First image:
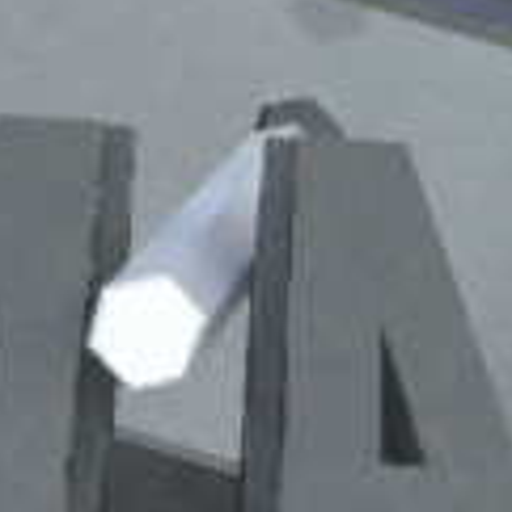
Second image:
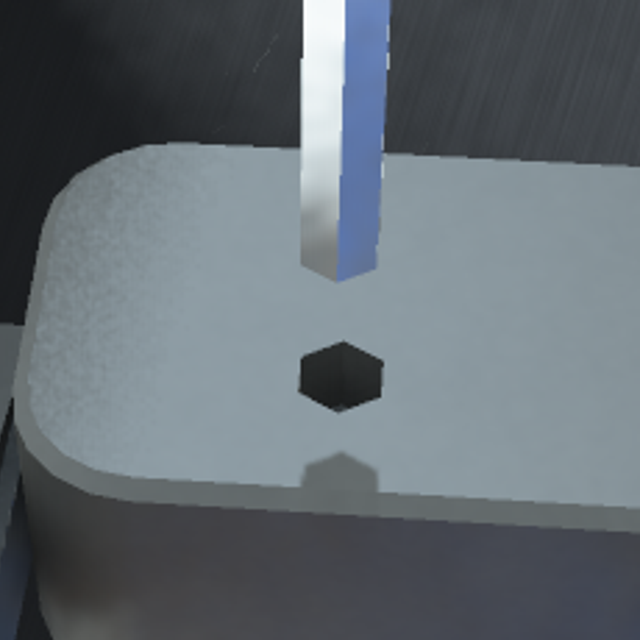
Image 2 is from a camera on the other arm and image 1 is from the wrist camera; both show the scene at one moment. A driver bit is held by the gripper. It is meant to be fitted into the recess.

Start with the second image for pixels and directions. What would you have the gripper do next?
It's lined up and straight, so guide it straight in.
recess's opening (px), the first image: (295, 143)
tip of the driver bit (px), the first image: (284, 165)
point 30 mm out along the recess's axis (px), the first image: (220, 232)
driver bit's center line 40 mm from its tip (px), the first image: (165, 310)
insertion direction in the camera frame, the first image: [0.18, -0.25, 0.95]
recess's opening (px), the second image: (341, 376)
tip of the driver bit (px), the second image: (339, 254)
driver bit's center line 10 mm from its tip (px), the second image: (345, 80)
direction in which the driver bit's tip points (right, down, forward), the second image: [0.01, 0.56, 0.83]
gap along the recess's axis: 8.1 mm
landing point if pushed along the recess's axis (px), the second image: (335, 376)
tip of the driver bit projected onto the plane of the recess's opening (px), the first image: (301, 144)
